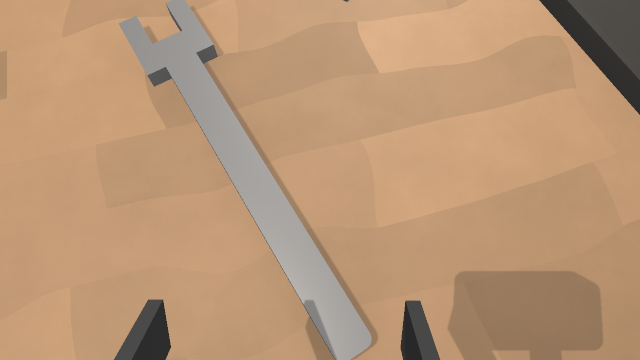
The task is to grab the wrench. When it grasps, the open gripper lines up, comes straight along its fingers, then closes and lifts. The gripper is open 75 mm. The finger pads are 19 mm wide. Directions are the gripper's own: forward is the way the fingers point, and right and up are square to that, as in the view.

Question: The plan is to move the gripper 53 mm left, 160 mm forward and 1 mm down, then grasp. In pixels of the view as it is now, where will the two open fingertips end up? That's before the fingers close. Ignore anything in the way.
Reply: (167, 155) and (279, 156)

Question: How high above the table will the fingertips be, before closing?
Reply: 14 mm

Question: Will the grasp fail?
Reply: Yes.

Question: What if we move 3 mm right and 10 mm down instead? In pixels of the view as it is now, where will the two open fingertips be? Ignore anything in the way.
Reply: (180, 345) and (407, 346)

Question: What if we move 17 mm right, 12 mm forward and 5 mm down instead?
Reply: (229, 310) and (442, 311)
